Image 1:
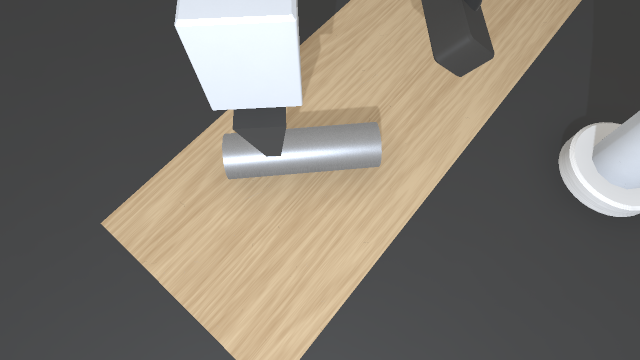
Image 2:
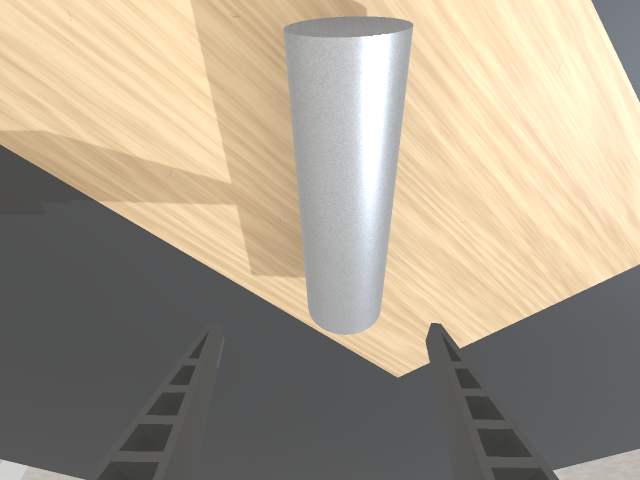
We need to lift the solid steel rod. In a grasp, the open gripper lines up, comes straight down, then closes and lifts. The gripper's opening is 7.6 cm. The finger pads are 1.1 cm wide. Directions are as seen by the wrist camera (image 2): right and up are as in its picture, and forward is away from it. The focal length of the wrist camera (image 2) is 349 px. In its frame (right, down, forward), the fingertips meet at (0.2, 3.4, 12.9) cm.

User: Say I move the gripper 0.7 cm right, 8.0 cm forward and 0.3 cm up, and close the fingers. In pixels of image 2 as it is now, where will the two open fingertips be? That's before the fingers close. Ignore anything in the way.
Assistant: (270, 291) and (397, 292)

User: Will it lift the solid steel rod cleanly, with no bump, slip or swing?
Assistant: No
